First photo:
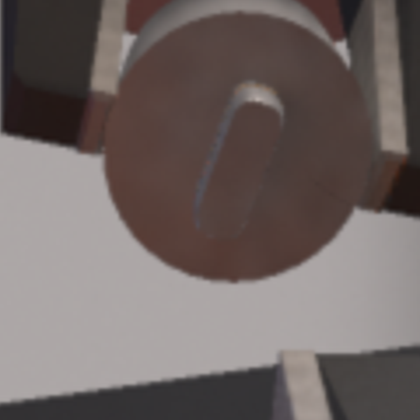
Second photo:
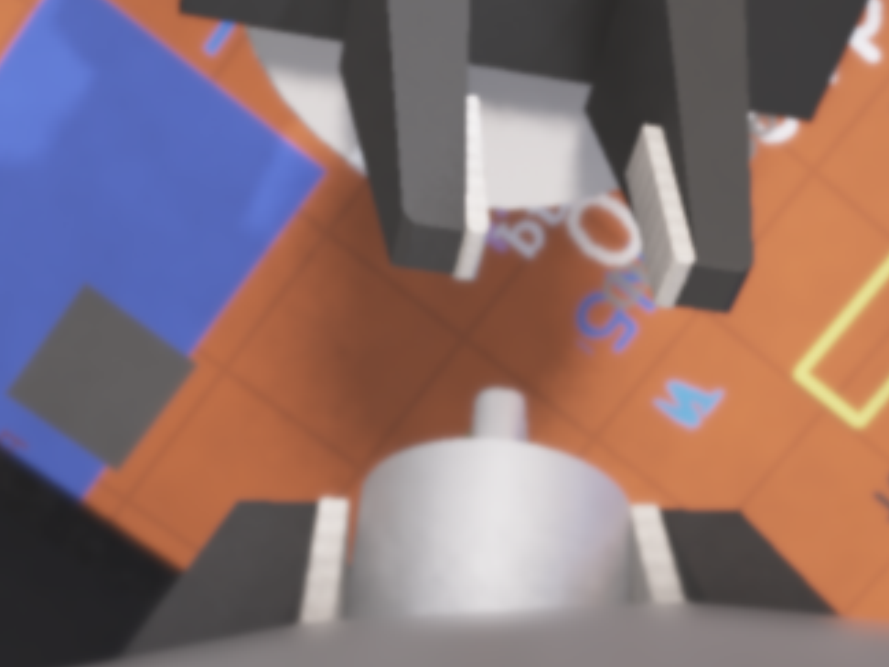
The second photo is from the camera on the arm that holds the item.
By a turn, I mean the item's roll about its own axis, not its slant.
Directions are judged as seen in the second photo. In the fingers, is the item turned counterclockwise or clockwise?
counterclockwise

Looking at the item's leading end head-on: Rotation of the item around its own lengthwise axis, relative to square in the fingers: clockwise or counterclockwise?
clockwise

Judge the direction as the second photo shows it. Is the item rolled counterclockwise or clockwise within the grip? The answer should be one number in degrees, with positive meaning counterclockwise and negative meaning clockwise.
7
